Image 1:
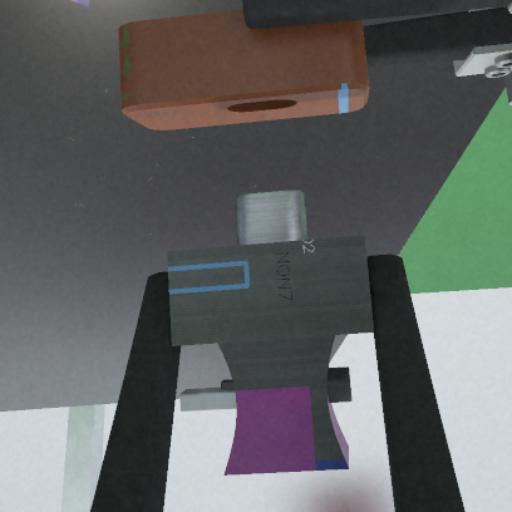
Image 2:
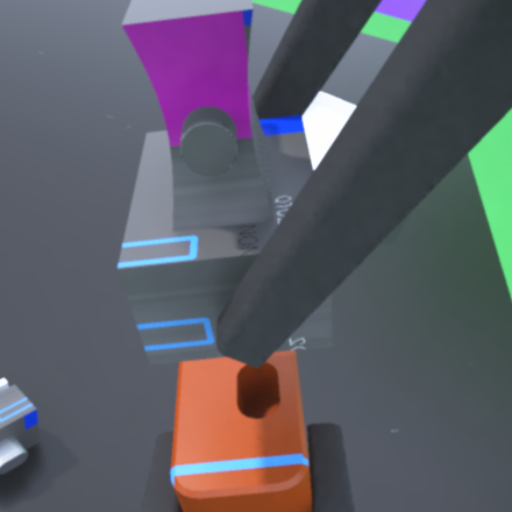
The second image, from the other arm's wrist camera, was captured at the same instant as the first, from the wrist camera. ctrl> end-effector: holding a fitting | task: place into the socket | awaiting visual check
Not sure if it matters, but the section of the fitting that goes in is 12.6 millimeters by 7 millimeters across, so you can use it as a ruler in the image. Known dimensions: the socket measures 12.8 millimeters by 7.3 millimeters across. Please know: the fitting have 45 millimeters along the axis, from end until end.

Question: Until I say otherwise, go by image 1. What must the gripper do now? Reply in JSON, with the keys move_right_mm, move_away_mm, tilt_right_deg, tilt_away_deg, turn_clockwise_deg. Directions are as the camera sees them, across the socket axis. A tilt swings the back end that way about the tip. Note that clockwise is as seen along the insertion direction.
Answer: {"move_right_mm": 0.0, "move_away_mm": 0.0, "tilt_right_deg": 0, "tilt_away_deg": 0, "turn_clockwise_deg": 0}
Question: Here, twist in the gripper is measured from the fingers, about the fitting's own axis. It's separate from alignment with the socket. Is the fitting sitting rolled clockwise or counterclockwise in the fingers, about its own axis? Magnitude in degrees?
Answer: 0°
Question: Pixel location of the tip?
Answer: [268, 193]
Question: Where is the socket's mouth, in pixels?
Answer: [262, 106]
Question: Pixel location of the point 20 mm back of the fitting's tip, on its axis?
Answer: [277, 308]
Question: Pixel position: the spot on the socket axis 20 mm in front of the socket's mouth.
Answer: [270, 215]
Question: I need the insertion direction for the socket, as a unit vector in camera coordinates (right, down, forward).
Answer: [-0.08, -0.99, 0.15]
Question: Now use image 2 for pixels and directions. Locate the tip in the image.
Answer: [246, 320]
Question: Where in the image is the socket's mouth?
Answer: [257, 388]
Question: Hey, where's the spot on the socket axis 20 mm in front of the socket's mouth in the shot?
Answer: [243, 300]
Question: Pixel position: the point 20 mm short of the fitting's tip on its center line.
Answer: [227, 206]
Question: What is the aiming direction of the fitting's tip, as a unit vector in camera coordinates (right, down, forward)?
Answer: [0.10, 0.71, 0.70]
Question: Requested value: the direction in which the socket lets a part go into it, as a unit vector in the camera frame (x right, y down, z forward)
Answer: [0.10, 0.71, 0.70]
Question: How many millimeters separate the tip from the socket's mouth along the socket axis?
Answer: 16 mm
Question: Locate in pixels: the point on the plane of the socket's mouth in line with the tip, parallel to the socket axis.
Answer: [257, 388]
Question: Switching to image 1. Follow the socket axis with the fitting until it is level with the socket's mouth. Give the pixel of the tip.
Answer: [262, 106]
